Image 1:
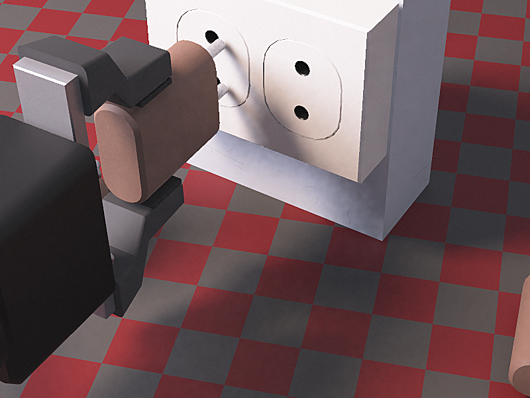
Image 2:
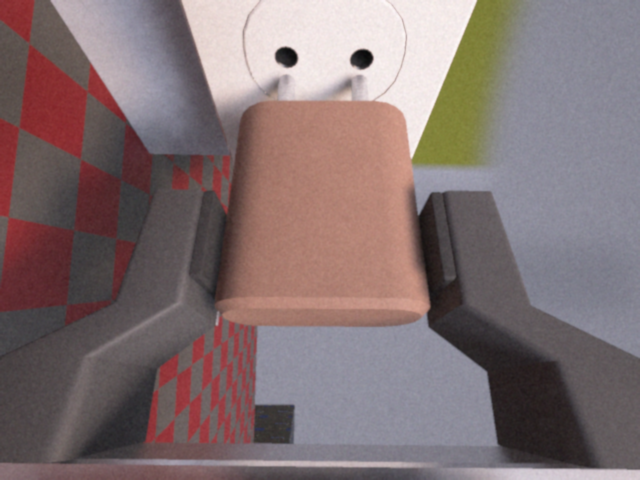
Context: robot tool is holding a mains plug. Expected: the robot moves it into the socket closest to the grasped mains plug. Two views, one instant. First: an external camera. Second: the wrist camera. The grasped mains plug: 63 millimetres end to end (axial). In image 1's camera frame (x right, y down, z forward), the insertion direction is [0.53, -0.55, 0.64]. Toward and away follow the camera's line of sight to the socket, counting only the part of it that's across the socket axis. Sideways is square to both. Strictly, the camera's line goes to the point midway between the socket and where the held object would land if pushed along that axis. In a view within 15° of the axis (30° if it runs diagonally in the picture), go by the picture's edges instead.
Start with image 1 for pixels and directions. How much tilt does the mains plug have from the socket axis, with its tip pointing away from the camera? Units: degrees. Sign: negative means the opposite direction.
1
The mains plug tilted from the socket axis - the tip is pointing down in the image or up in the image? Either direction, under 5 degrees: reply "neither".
neither
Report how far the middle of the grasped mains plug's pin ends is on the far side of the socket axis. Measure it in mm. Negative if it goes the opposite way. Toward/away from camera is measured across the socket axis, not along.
-3
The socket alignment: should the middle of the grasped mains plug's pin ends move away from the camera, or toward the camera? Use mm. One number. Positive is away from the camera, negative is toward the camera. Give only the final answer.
3
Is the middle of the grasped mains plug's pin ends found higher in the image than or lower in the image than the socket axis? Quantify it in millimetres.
lower, 4 mm
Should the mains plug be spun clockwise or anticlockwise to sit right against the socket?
clockwise
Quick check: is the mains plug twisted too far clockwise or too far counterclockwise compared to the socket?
counterclockwise
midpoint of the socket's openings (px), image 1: (213,59)
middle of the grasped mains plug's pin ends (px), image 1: (222,66)
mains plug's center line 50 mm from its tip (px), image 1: (141,137)
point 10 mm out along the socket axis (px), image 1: (197,72)
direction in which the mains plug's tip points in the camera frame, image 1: [0.52, -0.56, 0.65]
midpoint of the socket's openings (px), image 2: (324,58)
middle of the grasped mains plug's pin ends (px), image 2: (323,80)
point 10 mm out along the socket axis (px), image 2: (324,86)
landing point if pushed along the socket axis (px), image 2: (323,76)
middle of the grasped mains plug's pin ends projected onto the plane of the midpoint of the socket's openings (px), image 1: (224,64)
